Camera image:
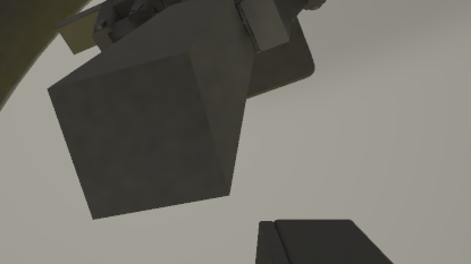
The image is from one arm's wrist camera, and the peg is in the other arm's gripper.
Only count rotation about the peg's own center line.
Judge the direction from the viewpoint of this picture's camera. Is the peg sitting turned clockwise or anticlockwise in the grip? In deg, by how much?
clockwise, 6.9°
